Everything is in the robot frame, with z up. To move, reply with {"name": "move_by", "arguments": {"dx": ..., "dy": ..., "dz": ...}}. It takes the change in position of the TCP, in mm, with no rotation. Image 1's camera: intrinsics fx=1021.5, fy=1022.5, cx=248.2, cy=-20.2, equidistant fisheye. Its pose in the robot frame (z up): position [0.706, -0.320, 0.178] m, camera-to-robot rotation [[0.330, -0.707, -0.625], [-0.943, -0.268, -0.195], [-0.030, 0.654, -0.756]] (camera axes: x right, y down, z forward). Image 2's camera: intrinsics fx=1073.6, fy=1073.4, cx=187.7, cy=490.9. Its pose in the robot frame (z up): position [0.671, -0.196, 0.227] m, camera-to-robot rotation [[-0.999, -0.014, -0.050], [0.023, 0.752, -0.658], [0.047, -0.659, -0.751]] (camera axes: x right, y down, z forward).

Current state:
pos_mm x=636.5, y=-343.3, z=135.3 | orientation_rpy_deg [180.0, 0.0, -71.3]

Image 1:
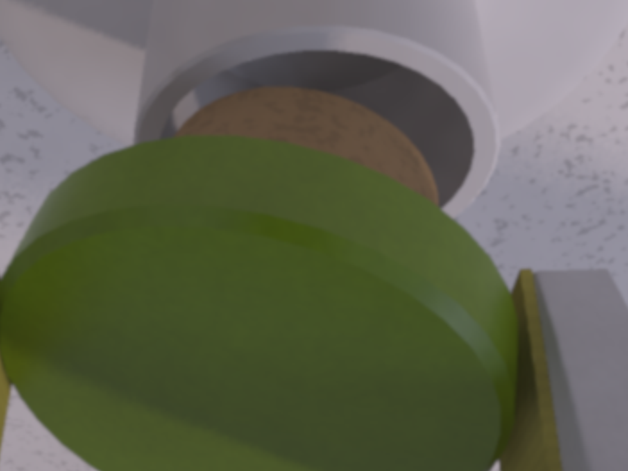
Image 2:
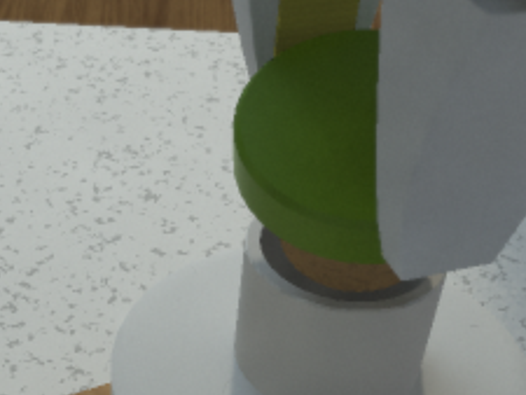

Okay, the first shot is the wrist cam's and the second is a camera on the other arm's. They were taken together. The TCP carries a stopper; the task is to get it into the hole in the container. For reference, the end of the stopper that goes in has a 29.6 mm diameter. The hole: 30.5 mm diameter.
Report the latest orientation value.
[180.0, 0.0, -71.3]
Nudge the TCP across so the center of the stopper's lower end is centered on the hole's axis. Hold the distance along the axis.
{"name": "move_by", "arguments": {"dx": 0.6, "dy": -1.7, "dz": 0.0}}
